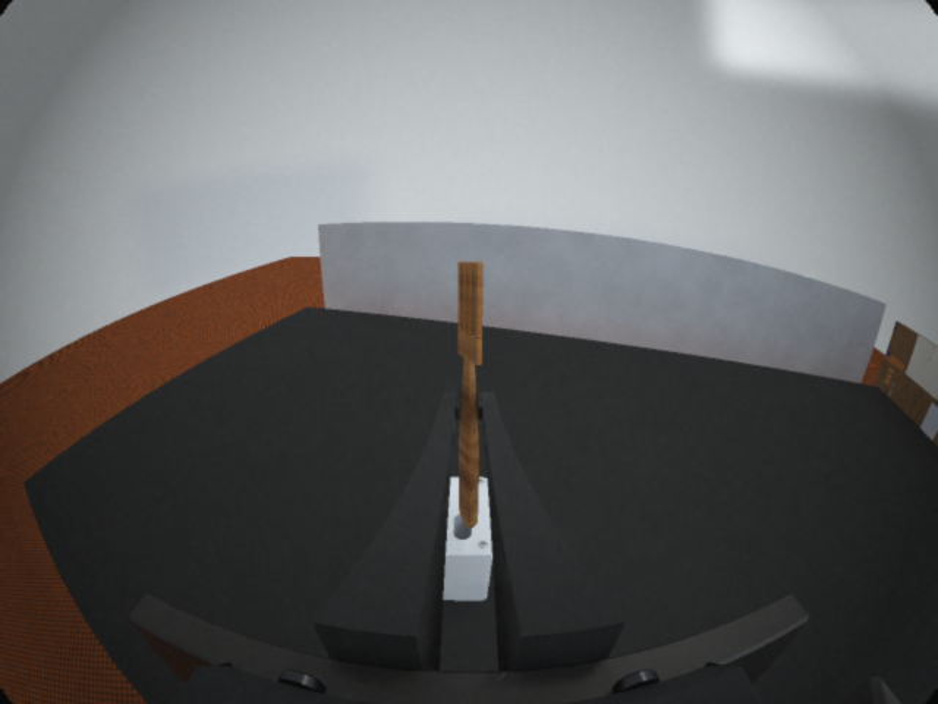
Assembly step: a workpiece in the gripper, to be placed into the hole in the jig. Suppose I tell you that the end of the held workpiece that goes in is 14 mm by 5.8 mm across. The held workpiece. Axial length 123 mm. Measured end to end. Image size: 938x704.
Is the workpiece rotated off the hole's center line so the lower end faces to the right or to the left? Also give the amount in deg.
1 degree right
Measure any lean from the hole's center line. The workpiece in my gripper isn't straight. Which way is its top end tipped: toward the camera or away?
Away from the camera.
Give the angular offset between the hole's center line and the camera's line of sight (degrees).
38
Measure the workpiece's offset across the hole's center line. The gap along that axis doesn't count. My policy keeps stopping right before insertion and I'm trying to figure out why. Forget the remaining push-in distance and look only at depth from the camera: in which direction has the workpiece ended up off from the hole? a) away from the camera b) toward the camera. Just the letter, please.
b
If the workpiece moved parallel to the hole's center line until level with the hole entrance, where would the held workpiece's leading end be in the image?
(467, 534)
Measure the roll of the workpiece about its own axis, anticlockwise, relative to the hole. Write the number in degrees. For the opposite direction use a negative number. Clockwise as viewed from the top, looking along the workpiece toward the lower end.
+24
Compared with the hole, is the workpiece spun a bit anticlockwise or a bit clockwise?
anticlockwise
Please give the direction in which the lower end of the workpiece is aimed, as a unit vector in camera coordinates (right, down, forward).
[0.00, 0.97, 0.25]
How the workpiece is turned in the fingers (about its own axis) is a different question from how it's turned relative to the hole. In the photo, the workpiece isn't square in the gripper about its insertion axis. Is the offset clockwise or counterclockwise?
Counterclockwise
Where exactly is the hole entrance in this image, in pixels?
(462, 526)
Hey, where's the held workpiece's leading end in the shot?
(468, 523)
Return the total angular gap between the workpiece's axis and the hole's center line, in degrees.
10
